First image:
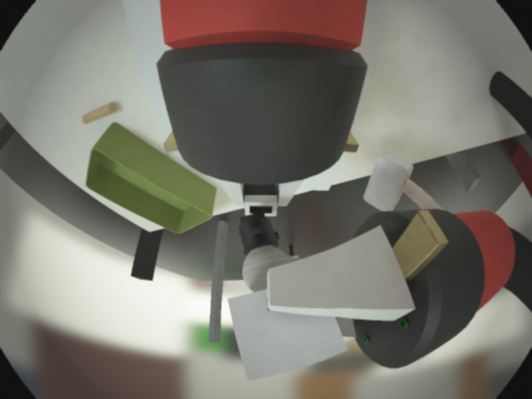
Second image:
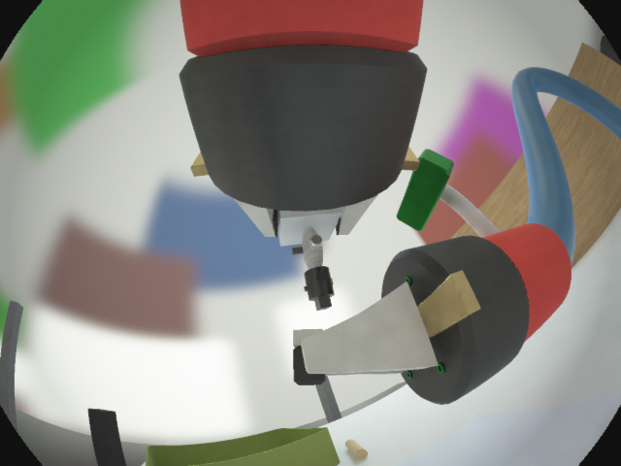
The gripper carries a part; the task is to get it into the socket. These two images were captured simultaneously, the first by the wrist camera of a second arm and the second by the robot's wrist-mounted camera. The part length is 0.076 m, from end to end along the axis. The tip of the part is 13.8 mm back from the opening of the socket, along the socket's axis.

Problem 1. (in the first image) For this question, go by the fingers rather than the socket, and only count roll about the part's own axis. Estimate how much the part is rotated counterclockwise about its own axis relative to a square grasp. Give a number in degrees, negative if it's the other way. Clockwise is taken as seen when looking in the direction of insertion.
7

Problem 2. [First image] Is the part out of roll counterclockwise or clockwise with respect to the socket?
Counterclockwise

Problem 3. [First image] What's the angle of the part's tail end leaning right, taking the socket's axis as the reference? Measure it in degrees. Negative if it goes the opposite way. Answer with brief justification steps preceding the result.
Leading end at (252, 216)
50 mm back along its center line: (278, 307)
If it were straight, that would be at (249, 307)
The difference has a component of 30.1 px right
At about 2.42 px/mm, that's 30.1 / 2.42 = 12.4 mm
Its tail end leans asin(12.4 / 50) = 14° that way, so its leading end points left
Answer: 14

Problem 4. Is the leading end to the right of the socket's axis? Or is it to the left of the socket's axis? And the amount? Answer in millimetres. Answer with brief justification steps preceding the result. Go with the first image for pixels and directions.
Leading end at (252, 216), socket at (260, 209)
Gap along the axis ≈ 13.8 mm
Pushed straight in, it lands at (253, 200)
Its miss has a component of 8.0 px left
Scale that way ≈ 1.62 px/mm
Offset = 8.0 / 1.62 = 4.9 mm
Answer: Left, 4.9 mm

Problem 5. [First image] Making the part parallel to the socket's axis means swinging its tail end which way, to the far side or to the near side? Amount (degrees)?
Near side, 8°

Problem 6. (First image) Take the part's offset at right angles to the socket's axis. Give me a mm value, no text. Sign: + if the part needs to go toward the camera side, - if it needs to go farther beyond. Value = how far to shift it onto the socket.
-8.0
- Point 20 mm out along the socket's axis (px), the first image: (260, 234)
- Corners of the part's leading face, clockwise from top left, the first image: (240, 216), (263, 211), (263, 216), (242, 222)
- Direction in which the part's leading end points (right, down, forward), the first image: [-0.26, -0.74, 0.62]
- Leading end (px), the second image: (323, 309)
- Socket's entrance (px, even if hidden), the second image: (308, 334)
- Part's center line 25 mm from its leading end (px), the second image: (314, 262)
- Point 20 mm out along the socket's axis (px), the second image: (307, 294)
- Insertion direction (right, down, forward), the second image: [0.03, 0.78, -0.62]
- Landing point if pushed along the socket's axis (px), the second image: (325, 335)

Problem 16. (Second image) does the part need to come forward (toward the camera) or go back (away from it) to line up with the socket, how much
forward, 4.9 mm

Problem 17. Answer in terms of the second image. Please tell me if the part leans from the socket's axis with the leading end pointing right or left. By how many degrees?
Right, 8°

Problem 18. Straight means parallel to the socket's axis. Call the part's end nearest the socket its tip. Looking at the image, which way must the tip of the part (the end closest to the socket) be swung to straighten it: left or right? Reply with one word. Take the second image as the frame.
left
